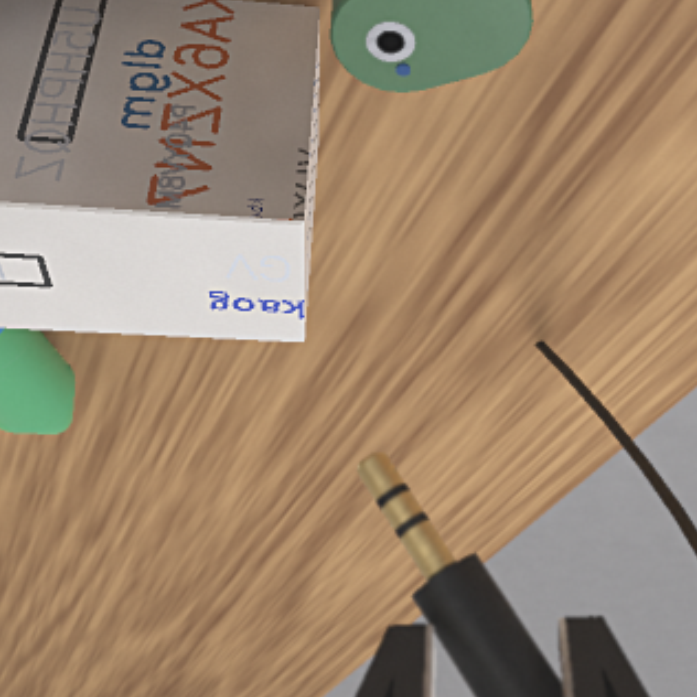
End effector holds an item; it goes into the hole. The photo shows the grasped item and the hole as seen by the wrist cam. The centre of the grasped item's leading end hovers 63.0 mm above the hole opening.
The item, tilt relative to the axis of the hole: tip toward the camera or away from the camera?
Toward
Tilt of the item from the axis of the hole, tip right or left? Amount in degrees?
32.8° left
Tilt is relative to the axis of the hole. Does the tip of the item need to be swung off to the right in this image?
Yes.
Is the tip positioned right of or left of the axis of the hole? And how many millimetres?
1 mm left
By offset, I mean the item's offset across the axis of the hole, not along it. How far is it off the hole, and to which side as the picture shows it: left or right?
1 mm to the left
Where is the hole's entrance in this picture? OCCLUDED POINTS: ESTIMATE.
(390, 42)
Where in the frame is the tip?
(368, 458)
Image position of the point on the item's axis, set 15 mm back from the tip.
(449, 584)
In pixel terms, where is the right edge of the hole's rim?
(405, 42)
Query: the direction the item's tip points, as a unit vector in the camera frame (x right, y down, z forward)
[-0.55, -0.79, 0.26]
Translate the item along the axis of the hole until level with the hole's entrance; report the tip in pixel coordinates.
(379, 43)
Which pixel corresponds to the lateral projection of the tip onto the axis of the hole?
(383, 457)
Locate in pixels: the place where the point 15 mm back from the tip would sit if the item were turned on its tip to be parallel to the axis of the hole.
(365, 600)
